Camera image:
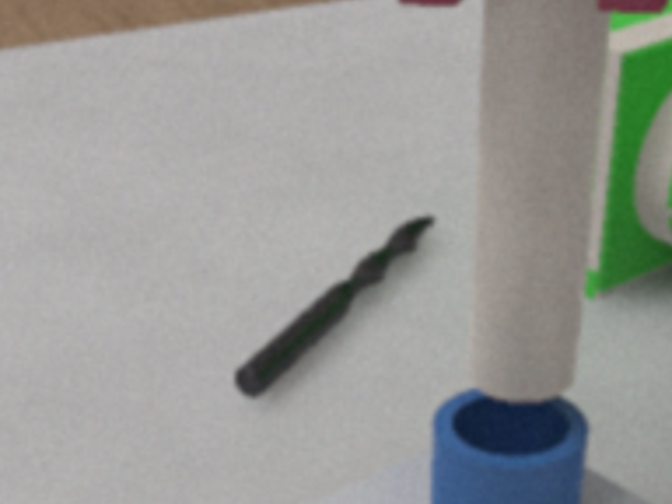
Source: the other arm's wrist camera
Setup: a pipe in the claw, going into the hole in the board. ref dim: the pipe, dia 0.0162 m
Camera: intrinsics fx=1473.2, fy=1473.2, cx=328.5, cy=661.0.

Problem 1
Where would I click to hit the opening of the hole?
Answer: [510, 424]

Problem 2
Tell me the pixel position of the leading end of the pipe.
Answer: [521, 372]

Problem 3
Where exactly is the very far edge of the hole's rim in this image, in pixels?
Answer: [512, 393]

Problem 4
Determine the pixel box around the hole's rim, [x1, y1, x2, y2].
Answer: [451, 393, 570, 456]

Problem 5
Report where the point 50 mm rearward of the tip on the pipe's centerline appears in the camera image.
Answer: [545, 25]

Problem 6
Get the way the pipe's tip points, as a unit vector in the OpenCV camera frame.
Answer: [0.02, 0.75, 0.66]

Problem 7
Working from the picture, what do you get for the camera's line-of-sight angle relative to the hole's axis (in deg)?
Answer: 58.6°

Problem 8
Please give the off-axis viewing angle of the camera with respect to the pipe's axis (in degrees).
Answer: 60.1°

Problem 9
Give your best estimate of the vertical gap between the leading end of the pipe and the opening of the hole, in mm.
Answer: 7 mm

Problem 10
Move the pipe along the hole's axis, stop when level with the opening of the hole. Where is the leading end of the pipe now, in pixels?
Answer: [518, 411]

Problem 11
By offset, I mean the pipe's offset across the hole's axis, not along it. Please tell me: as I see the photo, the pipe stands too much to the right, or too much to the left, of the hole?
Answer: Too much to the right

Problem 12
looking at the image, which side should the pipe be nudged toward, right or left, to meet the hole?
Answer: left

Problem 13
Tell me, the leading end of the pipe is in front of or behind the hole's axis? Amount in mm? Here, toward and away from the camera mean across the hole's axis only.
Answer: Behind, 4 mm

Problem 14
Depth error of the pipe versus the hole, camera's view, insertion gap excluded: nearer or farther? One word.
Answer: farther

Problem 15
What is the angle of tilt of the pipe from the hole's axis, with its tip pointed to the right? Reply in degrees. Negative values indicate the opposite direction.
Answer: 0.4

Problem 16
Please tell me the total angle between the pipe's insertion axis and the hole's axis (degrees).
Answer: 0.6°
